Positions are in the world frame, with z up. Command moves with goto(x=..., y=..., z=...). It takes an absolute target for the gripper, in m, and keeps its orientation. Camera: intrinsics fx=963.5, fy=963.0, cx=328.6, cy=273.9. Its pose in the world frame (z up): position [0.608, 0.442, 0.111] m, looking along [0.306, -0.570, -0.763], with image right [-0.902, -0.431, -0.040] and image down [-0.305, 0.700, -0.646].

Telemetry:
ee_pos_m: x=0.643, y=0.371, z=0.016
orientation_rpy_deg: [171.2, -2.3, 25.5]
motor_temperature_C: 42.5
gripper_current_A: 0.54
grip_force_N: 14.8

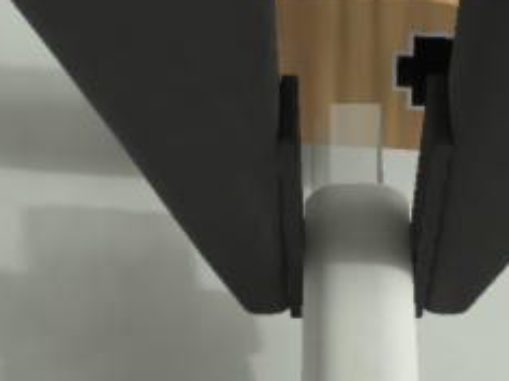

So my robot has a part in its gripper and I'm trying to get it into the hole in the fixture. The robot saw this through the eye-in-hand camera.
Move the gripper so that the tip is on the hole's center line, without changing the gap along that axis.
goto(x=0.633, y=0.368, z=0.019)
